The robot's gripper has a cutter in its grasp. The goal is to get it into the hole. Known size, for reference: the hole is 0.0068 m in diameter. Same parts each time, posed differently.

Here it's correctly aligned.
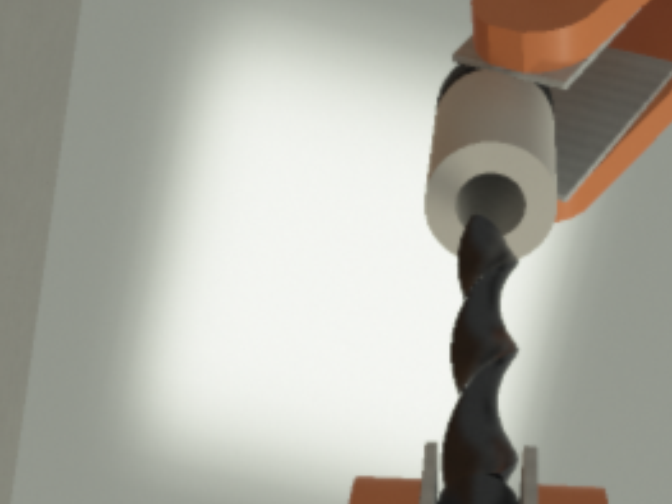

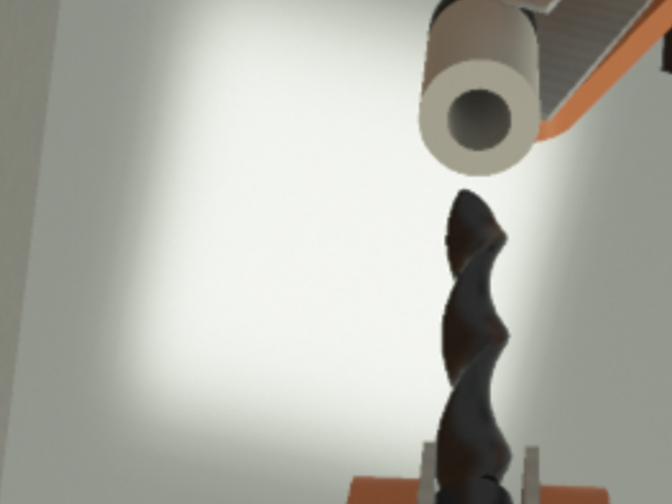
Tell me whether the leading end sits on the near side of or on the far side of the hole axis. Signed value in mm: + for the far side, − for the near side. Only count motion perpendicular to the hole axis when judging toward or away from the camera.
-2

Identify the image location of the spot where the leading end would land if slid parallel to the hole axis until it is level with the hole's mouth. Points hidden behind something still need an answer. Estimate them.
[481, 104]

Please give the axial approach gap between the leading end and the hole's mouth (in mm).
22 mm

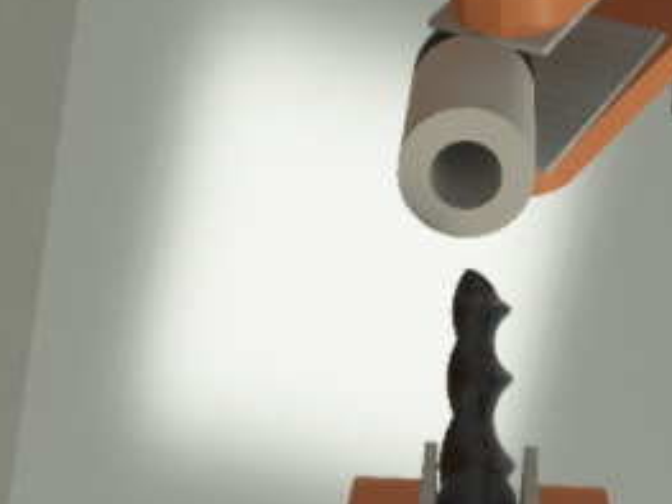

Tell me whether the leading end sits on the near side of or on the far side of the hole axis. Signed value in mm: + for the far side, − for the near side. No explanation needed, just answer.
10

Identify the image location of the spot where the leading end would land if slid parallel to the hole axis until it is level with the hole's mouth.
[483, 269]

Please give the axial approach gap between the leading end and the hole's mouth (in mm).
4 mm
